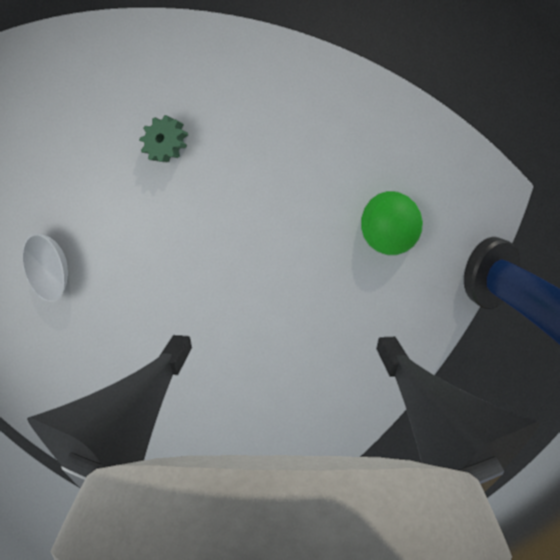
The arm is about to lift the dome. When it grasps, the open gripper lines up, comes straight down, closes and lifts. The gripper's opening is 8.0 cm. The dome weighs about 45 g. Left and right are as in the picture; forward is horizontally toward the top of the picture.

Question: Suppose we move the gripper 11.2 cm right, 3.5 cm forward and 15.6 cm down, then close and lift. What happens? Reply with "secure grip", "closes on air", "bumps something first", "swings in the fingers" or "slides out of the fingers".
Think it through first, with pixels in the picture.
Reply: Open fingertips: (360, 217) and (432, 222)
Their height above the table: 0.9 cm
Way in: clear.
The fingers overlap it by 2.4 cm from their tips.
Width at the pads: 6.2 cm
Once gripped, the pads press on it about 20° from head-on.
Weight: about 45 g
Center of mass: (395, 225), 0.5 cm horizontally from the middle of where it's gripped
The pads can hold that.
Answer: secure grip
